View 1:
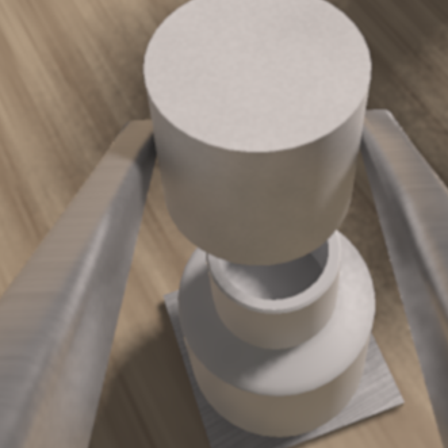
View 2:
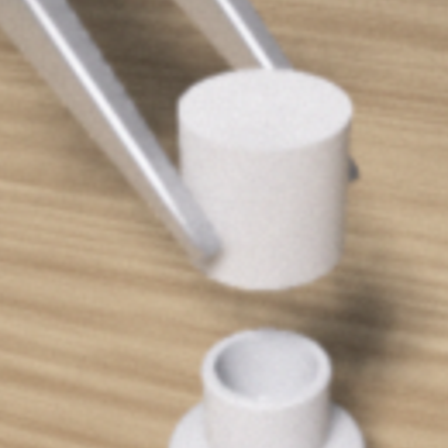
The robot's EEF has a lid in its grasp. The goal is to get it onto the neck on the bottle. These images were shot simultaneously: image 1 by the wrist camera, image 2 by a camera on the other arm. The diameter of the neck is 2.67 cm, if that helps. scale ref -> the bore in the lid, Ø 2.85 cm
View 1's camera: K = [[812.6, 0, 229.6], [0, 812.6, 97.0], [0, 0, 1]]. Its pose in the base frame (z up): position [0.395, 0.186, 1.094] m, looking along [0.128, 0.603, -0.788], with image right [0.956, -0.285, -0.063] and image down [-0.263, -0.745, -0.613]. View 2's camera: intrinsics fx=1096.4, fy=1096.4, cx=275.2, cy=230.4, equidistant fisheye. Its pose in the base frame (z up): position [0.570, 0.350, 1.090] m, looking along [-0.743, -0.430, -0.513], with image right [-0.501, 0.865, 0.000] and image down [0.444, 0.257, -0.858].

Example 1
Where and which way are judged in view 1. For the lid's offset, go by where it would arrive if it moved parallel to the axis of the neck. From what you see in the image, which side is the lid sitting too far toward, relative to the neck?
The left

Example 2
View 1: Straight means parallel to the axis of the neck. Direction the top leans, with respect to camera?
Away from the camera.

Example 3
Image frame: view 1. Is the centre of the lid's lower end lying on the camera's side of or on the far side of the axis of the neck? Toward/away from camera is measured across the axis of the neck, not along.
Camera's side

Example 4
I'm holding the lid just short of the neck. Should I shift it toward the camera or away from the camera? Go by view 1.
I should shift it away from the camera.

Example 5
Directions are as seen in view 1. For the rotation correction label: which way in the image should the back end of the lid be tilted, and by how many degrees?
Left, 2.2°
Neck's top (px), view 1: (273, 247)
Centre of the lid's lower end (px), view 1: (257, 182)
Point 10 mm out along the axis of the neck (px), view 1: (271, 222)
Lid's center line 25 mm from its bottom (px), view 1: (256, 83)
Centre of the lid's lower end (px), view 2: (265, 242)
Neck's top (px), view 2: (266, 365)
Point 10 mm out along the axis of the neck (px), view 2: (266, 326)
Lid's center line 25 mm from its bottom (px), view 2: (264, 130)
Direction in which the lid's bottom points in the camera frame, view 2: [0.00, 0.83, 0.56]
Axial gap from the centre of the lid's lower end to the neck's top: 28.1 mm
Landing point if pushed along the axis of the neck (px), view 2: (266, 356)
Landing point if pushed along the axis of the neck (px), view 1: (262, 258)
